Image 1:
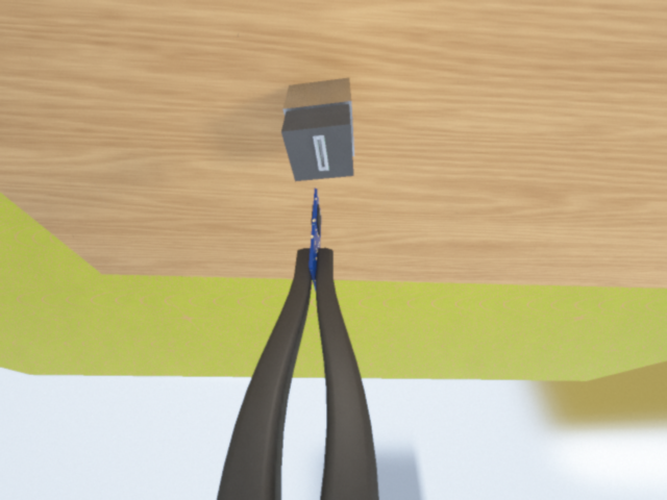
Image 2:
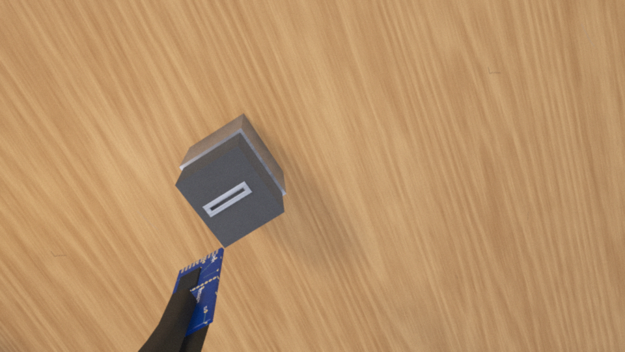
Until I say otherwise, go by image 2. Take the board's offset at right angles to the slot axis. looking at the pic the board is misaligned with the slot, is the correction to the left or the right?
to the right
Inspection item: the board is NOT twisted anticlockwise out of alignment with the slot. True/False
True
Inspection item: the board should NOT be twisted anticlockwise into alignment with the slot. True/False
False
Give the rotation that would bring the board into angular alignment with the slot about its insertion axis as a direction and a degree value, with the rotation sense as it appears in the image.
anticlockwise 3 deg
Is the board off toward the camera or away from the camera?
away from the camera
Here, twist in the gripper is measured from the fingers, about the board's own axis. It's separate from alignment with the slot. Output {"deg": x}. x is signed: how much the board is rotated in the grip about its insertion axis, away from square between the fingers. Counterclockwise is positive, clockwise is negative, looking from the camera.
{"deg": 3}
